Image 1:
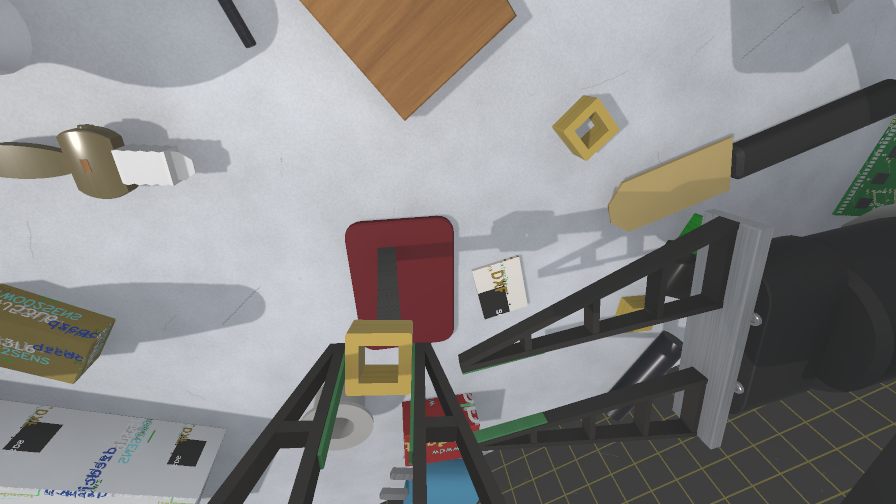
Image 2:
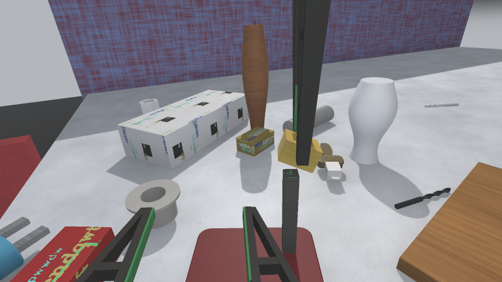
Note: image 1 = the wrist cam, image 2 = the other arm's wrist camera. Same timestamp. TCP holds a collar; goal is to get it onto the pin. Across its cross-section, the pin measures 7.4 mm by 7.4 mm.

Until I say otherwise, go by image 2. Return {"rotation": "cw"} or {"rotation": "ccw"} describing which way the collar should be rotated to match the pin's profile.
{"rotation": "ccw"}

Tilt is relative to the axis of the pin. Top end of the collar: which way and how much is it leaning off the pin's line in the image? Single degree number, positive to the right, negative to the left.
20°

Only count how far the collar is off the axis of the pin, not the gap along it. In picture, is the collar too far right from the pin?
Yes

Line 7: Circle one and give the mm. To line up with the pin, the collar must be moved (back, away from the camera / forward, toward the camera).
Forward, toward the camera, 2 mm

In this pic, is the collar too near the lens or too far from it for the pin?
Too far

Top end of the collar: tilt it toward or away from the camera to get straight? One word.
toward

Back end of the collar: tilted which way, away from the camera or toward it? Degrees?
Away from the camera, 8°

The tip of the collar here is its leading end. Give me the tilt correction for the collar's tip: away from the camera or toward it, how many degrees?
Away from the camera, 8°
